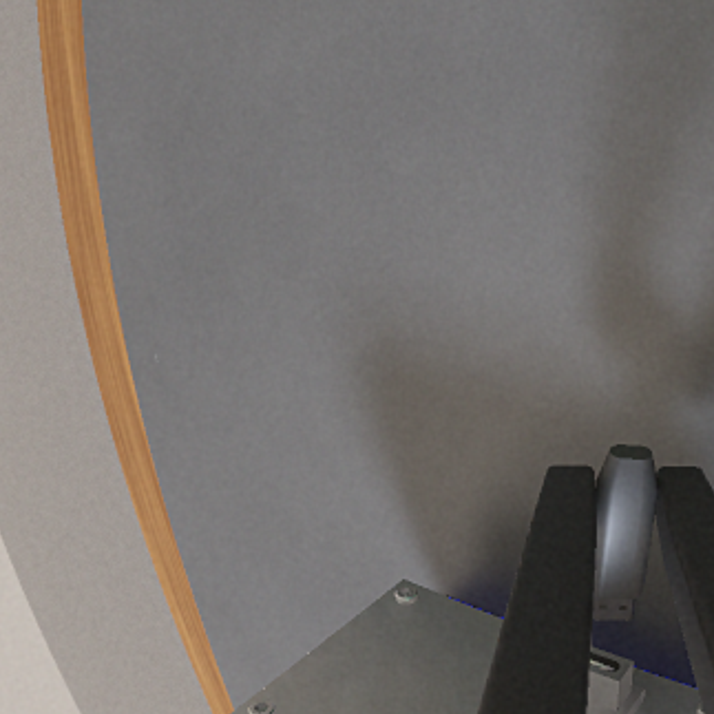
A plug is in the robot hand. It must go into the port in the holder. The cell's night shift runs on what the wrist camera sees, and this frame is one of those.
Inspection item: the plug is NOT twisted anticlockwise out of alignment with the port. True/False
False
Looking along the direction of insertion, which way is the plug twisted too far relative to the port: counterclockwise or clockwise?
counterclockwise
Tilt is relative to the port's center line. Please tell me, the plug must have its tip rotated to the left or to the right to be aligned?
To the right.
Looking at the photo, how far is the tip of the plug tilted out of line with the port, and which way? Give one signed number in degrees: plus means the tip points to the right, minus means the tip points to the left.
-3°
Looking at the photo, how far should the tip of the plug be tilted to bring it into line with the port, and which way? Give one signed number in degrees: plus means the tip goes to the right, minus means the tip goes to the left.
3°
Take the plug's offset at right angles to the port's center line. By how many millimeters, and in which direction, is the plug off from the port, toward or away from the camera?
4.0 mm away from the camera
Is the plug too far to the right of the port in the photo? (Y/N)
Y
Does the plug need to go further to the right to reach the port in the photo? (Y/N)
N
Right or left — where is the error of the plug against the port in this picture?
Right
